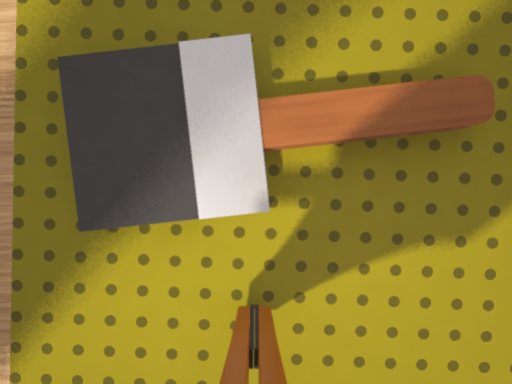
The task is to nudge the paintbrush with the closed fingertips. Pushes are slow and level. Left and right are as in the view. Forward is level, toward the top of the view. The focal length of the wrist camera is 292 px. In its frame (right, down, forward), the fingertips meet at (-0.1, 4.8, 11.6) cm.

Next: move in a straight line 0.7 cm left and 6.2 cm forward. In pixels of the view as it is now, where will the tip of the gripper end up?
(236, 157)

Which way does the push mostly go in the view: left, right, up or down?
up

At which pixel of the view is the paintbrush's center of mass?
(232, 129)

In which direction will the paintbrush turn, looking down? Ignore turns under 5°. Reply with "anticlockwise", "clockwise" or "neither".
neither

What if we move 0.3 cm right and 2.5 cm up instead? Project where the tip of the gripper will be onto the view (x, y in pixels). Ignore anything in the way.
(264, 349)
